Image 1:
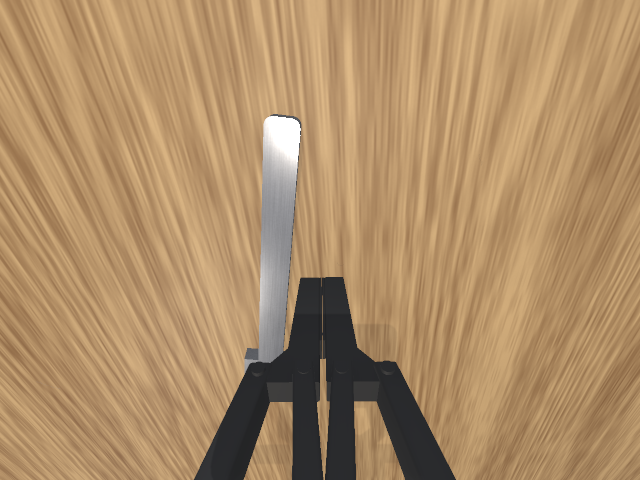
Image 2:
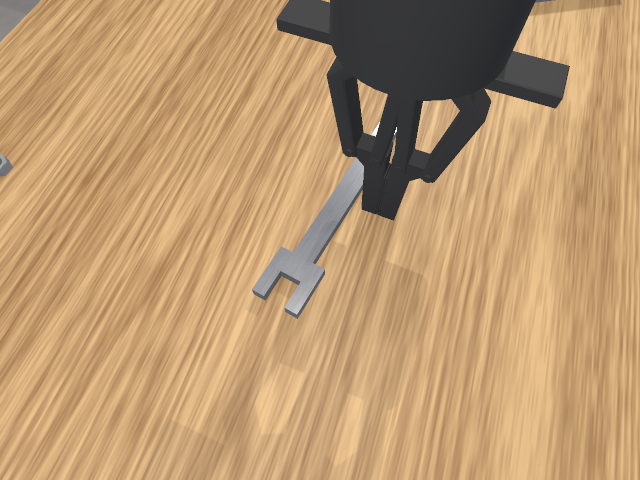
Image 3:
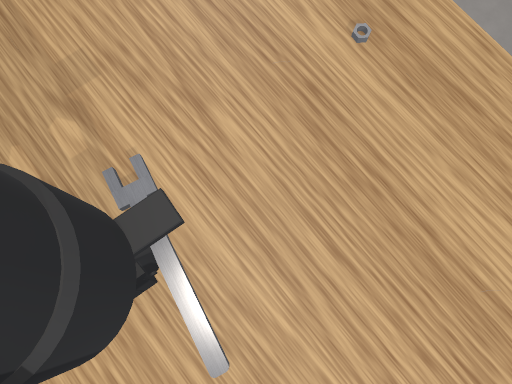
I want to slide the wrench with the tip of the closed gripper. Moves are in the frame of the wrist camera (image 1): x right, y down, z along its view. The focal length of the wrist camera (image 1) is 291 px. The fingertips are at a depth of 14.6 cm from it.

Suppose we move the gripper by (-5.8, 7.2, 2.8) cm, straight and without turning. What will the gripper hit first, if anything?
The wrench
